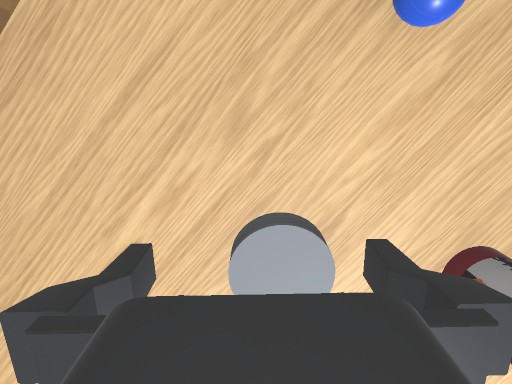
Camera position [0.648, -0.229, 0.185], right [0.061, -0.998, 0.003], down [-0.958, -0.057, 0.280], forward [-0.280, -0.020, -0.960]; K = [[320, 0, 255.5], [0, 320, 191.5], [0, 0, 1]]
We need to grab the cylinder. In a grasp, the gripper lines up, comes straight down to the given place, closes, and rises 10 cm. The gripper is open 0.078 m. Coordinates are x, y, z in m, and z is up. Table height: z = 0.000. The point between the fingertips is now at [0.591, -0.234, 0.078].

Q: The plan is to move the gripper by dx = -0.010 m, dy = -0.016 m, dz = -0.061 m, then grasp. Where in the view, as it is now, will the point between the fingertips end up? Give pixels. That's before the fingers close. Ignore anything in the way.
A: [284, 224]

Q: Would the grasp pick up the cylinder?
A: No

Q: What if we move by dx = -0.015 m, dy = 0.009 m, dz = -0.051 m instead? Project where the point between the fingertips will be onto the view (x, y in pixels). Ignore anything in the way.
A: [239, 237]

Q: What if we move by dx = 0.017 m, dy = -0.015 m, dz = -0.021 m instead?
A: [296, 202]

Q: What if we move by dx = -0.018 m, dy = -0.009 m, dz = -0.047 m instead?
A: [272, 248]

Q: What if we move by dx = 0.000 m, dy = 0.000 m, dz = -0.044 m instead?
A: [258, 217]
